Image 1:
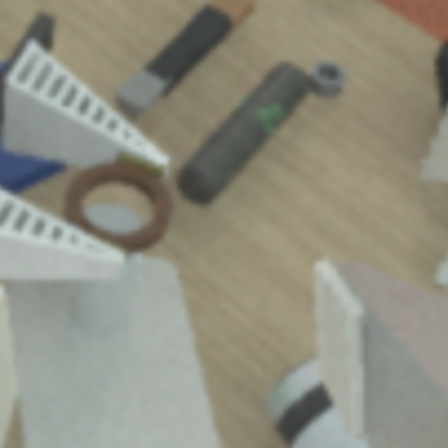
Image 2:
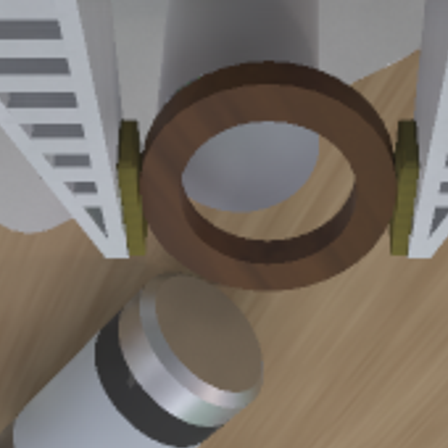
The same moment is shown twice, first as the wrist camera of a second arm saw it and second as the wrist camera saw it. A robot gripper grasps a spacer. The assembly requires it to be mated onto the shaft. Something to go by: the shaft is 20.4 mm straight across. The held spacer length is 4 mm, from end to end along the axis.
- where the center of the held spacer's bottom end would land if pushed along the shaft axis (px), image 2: (268, 150)
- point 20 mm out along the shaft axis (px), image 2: (231, 258)
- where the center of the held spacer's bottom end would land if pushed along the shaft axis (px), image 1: (116, 221)
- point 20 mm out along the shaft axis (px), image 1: (112, 185)
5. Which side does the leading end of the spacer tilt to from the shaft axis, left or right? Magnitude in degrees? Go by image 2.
left, 1.1 deg
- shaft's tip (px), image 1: (109, 230)
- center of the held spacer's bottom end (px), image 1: (117, 212)
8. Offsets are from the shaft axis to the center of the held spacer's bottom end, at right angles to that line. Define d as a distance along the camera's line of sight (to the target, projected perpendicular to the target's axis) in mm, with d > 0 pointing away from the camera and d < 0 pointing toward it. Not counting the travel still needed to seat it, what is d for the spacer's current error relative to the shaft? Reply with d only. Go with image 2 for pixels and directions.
0.6
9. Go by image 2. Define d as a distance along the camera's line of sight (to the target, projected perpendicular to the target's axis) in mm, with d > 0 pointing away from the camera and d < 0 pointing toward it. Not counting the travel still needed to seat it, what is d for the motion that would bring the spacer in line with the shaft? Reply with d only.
-0.6
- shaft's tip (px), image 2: (236, 144)
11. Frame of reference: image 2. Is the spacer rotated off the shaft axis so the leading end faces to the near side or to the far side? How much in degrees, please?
near side, 1.8 deg
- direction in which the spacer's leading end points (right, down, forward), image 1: [-0.07, 0.58, 0.81]
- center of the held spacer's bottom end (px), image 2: (268, 173)
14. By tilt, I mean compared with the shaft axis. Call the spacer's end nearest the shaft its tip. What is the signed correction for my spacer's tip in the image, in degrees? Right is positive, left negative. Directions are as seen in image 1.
2.0°
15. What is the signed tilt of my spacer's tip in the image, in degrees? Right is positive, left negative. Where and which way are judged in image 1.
-2.0°
